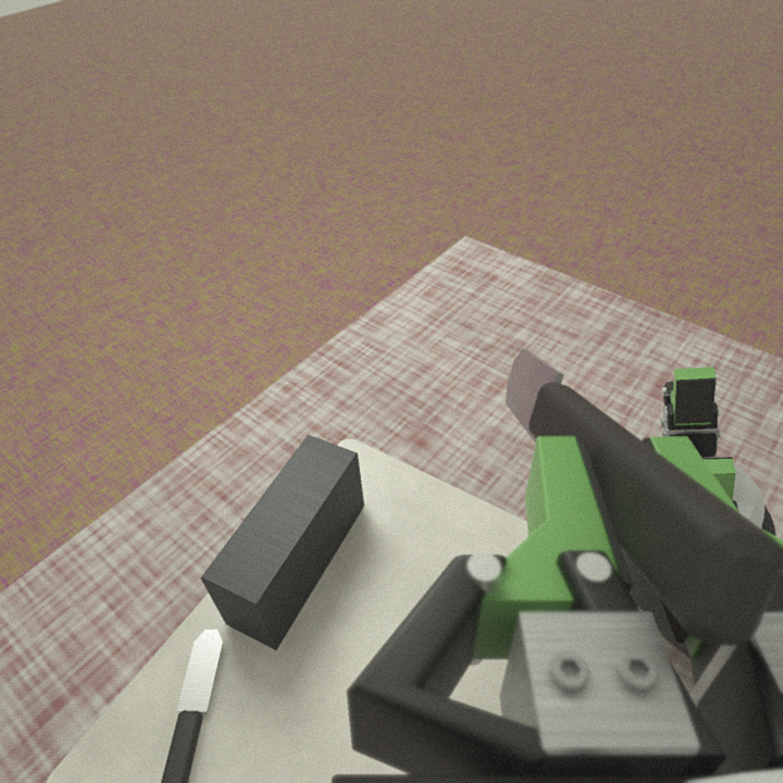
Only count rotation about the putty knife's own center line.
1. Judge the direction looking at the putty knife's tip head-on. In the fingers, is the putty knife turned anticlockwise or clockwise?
anticlockwise
